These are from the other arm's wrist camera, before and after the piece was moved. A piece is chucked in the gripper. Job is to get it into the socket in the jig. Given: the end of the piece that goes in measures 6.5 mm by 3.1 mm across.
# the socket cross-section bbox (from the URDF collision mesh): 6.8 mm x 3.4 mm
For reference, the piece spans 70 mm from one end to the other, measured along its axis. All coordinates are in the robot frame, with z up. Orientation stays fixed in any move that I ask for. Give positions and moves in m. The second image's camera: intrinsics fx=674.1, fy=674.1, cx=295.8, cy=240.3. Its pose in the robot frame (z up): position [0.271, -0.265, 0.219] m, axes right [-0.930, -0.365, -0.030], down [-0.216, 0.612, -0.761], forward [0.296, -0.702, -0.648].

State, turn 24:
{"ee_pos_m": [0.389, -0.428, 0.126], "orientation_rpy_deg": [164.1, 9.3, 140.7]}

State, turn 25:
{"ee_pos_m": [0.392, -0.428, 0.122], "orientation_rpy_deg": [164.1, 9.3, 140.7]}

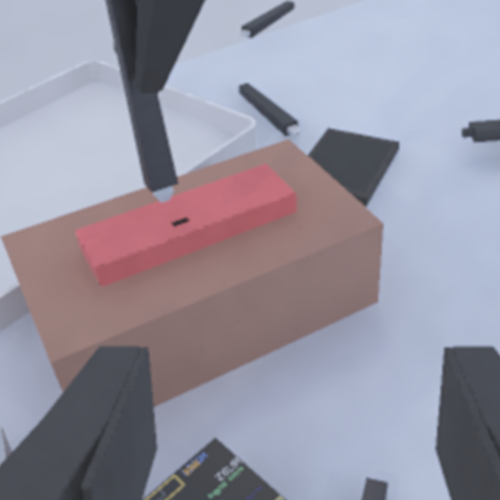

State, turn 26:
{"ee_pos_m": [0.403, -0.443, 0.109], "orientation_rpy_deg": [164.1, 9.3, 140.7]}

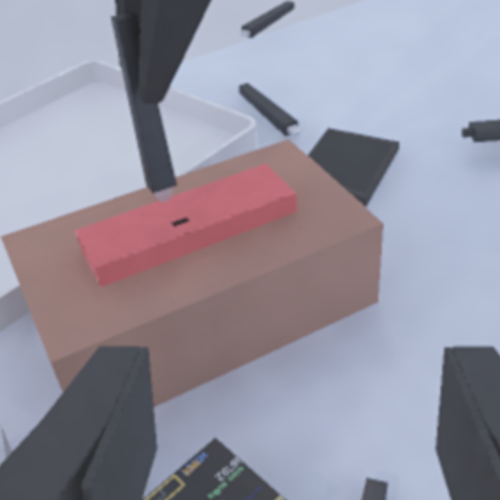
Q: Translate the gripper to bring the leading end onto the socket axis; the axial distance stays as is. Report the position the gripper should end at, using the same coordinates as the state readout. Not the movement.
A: [0.398, -0.443, 0.109]
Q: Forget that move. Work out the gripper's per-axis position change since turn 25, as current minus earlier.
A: [0.011, -0.015, -0.013]
